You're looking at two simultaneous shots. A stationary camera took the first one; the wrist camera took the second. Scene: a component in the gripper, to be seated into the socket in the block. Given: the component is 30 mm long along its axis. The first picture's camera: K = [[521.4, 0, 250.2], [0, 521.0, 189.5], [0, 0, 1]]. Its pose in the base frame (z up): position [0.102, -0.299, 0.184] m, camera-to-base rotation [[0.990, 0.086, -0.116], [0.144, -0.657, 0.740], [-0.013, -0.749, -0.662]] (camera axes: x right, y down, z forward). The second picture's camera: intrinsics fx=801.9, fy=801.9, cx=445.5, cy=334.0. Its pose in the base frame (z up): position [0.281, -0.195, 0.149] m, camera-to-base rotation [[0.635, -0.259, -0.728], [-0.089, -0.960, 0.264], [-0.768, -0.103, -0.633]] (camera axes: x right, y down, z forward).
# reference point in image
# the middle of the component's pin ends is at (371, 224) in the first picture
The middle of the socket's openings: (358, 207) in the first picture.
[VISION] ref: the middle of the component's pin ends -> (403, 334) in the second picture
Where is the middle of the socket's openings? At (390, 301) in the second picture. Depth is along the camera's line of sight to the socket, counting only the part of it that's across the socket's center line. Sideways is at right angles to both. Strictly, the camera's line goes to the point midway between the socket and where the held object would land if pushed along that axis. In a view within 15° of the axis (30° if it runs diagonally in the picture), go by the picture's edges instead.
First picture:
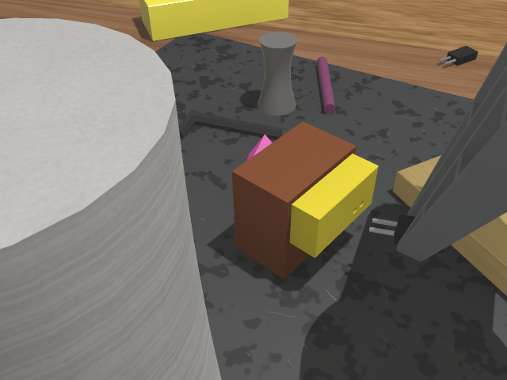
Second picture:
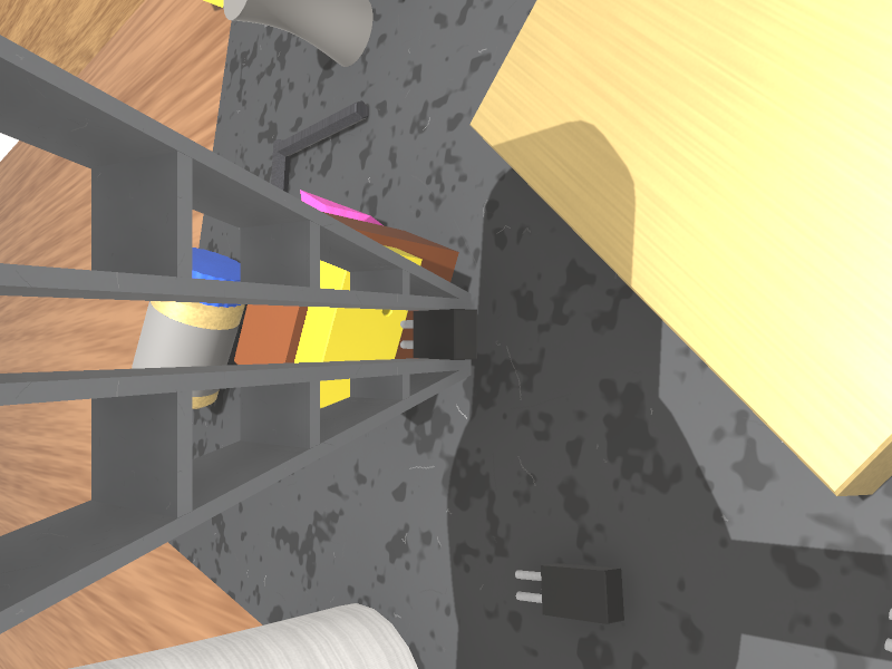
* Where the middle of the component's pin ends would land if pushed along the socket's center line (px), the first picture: (350, 213)
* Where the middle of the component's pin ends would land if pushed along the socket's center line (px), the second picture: (383, 322)
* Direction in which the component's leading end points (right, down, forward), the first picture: [-0.90, -0.14, 0.42]
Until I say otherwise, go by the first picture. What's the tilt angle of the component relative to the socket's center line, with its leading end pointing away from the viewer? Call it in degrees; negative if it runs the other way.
-5
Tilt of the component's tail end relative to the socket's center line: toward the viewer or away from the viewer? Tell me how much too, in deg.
Away, 5 degrees
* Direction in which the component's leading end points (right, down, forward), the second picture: [-0.50, 0.00, 0.86]
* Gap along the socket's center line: 0.0101 m
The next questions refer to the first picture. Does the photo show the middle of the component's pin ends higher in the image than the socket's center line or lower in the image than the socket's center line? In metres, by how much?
Lower, 0.0040 m
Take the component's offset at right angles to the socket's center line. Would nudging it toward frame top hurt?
No
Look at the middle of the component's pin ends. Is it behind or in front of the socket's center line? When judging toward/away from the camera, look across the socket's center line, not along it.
In front
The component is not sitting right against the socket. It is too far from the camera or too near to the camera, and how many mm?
Too near to the camera, by 4.3 mm.
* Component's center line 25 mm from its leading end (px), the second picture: (454, 334)
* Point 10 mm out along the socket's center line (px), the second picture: (411, 312)
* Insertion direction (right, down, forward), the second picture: [-0.58, -0.31, 0.75]
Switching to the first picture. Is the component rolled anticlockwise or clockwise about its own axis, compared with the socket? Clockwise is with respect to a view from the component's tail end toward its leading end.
Anticlockwise
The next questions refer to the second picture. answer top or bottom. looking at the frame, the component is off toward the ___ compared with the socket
bottom
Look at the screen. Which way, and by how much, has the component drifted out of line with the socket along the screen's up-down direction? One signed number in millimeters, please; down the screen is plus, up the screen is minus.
+5.7 mm
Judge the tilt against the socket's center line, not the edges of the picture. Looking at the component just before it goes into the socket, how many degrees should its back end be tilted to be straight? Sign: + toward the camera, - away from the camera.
-14°
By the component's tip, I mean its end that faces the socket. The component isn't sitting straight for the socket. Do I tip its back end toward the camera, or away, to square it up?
Away
